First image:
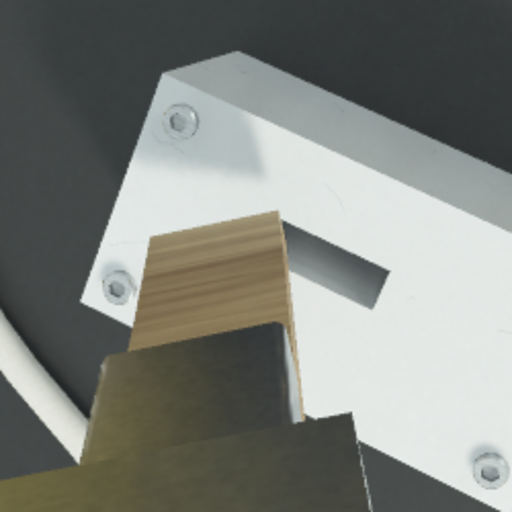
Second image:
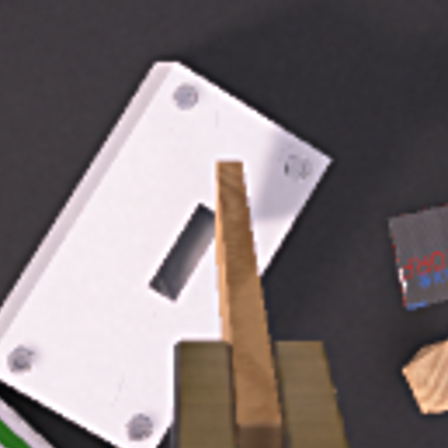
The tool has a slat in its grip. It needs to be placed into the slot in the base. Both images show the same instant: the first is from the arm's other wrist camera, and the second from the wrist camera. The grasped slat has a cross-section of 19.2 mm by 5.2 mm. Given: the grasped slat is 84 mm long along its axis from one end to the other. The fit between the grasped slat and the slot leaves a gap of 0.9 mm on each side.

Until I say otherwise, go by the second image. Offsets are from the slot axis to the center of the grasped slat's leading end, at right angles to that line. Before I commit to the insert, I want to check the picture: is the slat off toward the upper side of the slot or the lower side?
It's off toward the upper side in the picture.
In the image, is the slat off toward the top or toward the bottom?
Top
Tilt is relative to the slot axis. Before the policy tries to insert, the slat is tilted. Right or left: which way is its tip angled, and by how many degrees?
Right, 8 degrees
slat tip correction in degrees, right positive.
-8
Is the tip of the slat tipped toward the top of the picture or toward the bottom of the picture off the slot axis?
up
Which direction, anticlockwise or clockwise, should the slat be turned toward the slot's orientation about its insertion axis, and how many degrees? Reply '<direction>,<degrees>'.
clockwise,33
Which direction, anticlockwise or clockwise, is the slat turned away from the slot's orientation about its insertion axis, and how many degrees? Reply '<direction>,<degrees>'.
anticlockwise,33
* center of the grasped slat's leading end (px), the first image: x=218, y=239
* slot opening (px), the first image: x=319, y=261
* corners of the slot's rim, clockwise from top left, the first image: x=265, y=211, x=390, y=270, x=372, y=310, x=249, y=251
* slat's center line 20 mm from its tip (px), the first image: x=216, y=284
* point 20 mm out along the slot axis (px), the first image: x=282, y=293
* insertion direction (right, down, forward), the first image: [0.31, -0.26, 0.91]
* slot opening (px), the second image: x=187, y=252
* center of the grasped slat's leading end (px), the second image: x=228, y=204
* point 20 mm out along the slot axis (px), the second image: x=202, y=271
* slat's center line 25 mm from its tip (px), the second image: x=234, y=261
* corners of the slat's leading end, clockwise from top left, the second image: x=216, y=160, x=242, y=160, x=240, y=246, x=214, y=246
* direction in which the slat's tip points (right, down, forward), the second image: [0.01, -0.29, 0.96]
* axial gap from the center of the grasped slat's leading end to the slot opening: 10 mm
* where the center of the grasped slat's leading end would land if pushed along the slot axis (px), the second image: x=219, y=197
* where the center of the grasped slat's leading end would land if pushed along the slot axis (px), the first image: x=239, y=225
